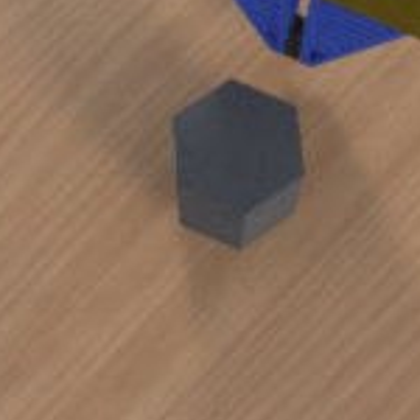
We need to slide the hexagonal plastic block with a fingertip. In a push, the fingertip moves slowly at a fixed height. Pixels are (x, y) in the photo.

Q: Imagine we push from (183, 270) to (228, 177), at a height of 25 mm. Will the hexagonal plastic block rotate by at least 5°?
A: No
